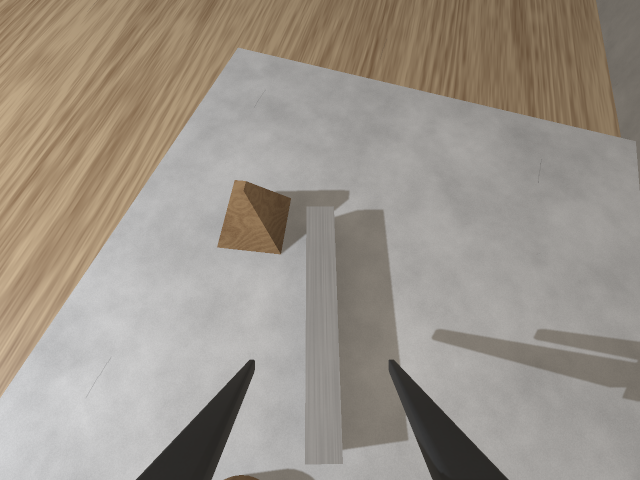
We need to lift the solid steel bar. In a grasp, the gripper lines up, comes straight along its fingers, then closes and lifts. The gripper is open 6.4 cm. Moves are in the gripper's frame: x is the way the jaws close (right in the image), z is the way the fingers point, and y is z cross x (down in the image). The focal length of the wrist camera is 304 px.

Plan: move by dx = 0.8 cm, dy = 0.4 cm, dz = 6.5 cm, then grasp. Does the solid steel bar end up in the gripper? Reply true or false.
true

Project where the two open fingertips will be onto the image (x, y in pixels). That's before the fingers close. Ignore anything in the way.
(286, 321) and (379, 321)

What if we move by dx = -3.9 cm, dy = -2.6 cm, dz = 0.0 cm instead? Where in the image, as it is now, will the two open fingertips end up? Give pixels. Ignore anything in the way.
(170, 312) and (306, 312)

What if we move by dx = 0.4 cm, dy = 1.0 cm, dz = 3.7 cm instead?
(276, 348) and (381, 348)

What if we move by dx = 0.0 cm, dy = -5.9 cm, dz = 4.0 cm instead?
(266, 234) and (375, 234)

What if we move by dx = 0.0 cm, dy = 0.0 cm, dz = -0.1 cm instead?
(254, 366) and (389, 366)

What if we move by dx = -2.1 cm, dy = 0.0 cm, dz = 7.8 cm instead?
(249, 309) and (336, 309)

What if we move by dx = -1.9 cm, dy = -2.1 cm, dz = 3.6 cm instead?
(235, 298) and (344, 298)

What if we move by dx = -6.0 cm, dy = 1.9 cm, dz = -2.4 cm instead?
(97, 439) and (253, 439)
